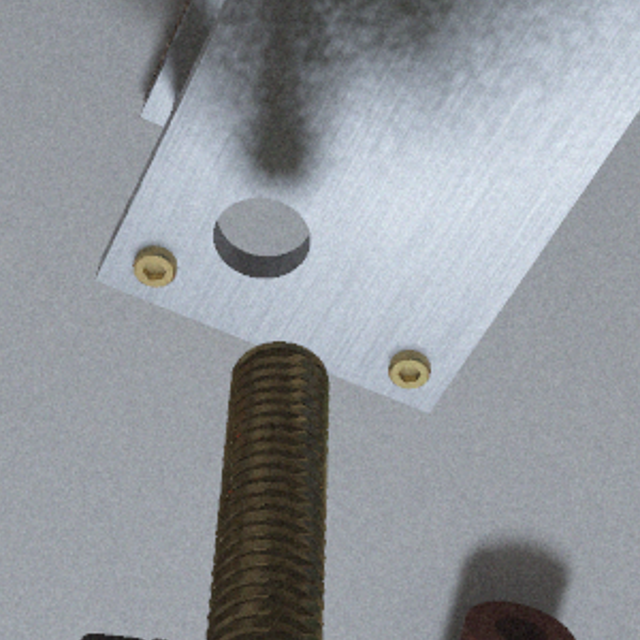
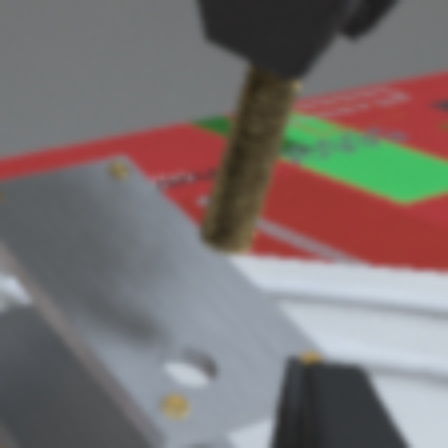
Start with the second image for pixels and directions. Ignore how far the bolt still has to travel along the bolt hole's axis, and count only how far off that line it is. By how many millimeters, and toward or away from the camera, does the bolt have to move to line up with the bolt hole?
4 mm toward the camera.
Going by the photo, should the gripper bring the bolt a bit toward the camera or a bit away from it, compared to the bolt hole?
A bit toward the camera, 4 mm.
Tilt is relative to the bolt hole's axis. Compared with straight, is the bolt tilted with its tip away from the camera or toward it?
It's tilted with its tip toward the camera.
